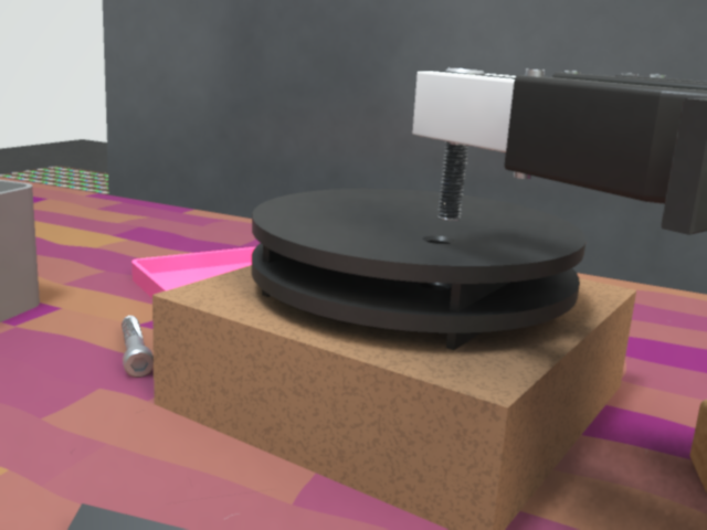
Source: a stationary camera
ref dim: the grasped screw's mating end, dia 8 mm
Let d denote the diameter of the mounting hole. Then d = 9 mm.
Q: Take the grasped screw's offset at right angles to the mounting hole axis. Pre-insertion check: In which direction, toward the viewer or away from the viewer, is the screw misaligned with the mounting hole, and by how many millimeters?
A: Toward the viewer, 7 mm
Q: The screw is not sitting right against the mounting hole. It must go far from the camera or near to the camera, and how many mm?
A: Far from the camera, by 7 mm.
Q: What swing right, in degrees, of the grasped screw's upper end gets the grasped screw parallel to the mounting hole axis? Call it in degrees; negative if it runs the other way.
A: -1.1
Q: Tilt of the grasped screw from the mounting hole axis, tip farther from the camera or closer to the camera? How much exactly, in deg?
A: closer, 1.1°
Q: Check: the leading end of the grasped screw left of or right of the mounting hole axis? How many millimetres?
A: right, 3 mm
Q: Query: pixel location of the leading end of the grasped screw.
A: (448, 218)
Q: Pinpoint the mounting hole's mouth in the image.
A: (438, 239)
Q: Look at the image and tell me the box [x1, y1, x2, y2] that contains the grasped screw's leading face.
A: [437, 215, 460, 220]
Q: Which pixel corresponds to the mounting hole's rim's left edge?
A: (425, 238)
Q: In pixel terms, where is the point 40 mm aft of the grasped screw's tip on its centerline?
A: (462, 95)
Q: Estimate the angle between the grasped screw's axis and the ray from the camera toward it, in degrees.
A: 79.0°
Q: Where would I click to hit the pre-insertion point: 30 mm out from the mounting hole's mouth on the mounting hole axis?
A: (446, 153)
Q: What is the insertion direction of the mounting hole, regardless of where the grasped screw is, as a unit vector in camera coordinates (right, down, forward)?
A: [-0.06, 0.96, 0.28]
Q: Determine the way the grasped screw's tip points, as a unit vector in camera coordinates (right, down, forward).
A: [-0.08, 0.96, 0.26]
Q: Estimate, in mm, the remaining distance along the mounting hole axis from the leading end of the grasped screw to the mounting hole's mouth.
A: 9 mm
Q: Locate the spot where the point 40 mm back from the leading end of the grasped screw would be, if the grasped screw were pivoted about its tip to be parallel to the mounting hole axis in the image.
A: (460, 95)
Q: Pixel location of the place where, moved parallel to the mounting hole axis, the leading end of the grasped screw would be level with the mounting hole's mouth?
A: (446, 245)
